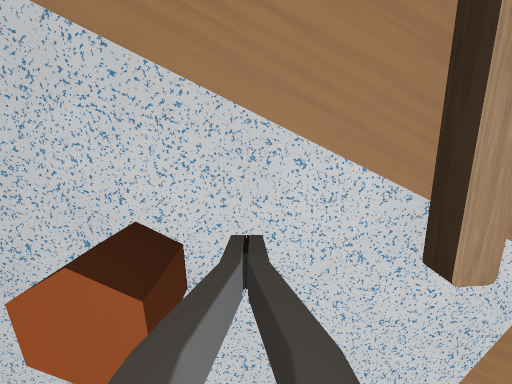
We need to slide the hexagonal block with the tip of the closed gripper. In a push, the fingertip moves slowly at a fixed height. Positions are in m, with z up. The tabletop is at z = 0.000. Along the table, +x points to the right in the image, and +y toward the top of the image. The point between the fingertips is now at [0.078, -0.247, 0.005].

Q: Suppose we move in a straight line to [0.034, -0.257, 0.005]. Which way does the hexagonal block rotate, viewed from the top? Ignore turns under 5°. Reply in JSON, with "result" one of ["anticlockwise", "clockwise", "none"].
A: {"result": "none"}

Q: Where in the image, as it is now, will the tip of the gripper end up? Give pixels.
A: [167, 266]

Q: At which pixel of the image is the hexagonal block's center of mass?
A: [118, 294]

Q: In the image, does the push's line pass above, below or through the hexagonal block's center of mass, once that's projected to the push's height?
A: Through it
